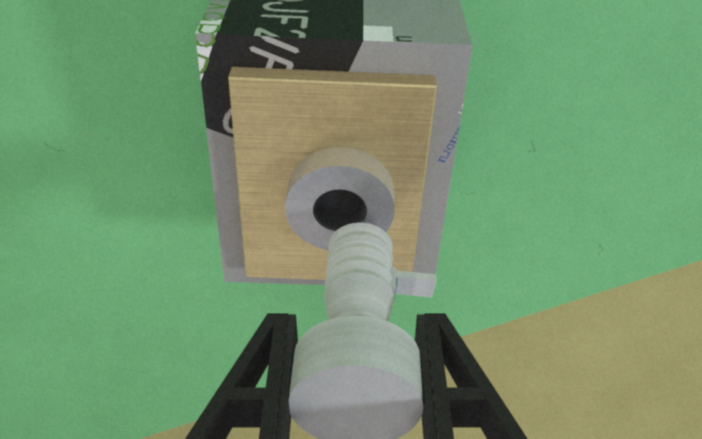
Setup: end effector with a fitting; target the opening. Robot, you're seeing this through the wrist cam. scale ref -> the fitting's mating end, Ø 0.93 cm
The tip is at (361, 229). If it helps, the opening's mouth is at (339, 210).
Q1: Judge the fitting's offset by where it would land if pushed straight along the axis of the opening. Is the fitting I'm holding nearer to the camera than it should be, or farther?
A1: It's farther than it should be.
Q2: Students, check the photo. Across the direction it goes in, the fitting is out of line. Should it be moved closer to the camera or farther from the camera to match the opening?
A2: Closer
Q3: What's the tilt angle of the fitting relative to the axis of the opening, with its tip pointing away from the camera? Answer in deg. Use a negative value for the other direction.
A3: 0
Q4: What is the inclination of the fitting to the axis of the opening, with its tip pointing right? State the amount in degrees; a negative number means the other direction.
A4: 1
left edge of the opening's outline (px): (314, 210)
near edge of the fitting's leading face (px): (361, 220)
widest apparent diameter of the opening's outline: 50 px
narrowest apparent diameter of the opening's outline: 39 px
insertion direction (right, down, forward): [0.01, -0.63, 0.78]
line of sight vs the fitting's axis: 40 degrees
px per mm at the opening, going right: 4.8
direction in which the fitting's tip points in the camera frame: [0.03, -0.63, 0.78]
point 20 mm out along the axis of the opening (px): (337, 278)
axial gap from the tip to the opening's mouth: 1.2 mm
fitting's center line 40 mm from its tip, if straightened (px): (360, 387)
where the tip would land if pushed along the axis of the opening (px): (361, 225)
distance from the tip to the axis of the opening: 6.0 mm
